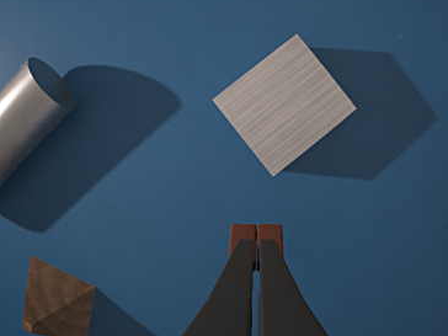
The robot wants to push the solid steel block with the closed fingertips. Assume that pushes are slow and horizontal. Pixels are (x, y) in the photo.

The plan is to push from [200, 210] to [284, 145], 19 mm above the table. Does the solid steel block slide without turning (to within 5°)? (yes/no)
no

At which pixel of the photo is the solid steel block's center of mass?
[283, 105]

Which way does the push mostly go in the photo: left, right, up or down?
right
